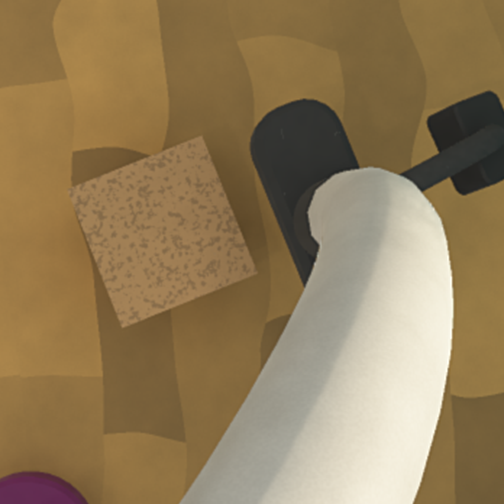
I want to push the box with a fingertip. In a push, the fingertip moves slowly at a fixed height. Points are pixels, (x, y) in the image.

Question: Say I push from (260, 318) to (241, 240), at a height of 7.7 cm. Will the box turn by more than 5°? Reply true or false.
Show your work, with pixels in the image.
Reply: In the image, it goes mostly up.
The center of mass is at (160, 233).
The push's line passes right of the center of mass.
Pushing up, right of the center of mass, turns it counterclockwise.
Answer: true
